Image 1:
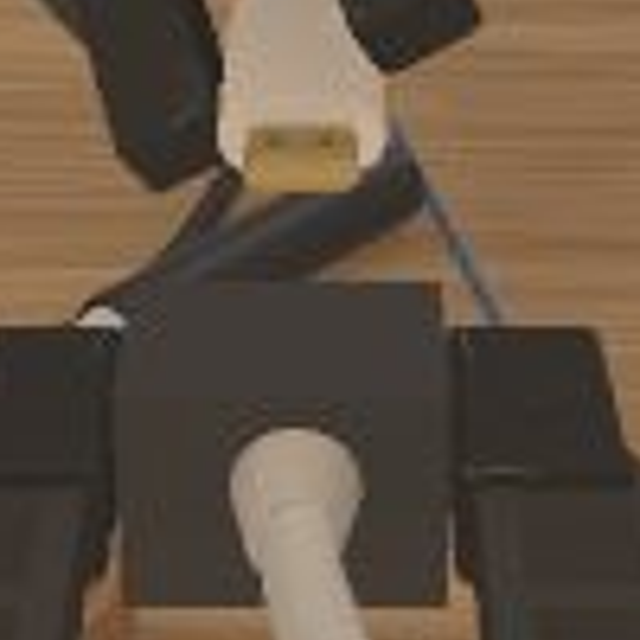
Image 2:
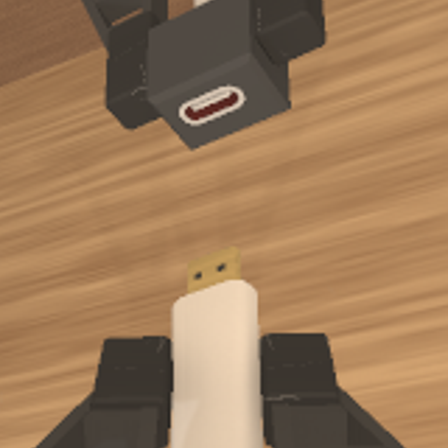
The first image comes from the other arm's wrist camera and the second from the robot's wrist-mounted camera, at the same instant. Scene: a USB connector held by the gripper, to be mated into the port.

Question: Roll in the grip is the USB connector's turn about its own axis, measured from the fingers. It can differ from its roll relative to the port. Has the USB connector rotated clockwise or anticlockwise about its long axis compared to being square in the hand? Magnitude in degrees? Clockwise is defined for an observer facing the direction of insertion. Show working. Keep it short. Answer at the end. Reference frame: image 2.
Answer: Across its tip, its midline runs from (188, 266) to (239, 248)
Square in the fingers, that would run from (184, 258) to (242, 256)
So it's rolled about 29° anticlockwise
Answer: Anticlockwise, 29°
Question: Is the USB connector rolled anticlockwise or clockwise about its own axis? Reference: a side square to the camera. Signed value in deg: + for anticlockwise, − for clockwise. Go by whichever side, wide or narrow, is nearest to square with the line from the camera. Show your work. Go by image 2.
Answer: Across its tip, its midline runs from (188, 266) to (239, 248)
Square to the camera, that would run from (184, 257) to (242, 257)
So it's rolled about 30° anticlockwise
Answer: +30
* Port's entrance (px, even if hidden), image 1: (298, 357)
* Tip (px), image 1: (301, 175)
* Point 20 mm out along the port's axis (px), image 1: (300, 226)
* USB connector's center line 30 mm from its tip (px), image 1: (303, 37)
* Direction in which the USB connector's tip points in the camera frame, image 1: [0.00, 0.47, -0.88]
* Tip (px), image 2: (213, 257)
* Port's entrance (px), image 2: (211, 105)
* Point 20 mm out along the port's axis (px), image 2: (213, 207)
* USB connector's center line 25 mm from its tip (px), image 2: (216, 412)
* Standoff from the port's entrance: 29.1 mm
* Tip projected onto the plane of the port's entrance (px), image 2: (211, 105)
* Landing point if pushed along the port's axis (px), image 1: (298, 357)
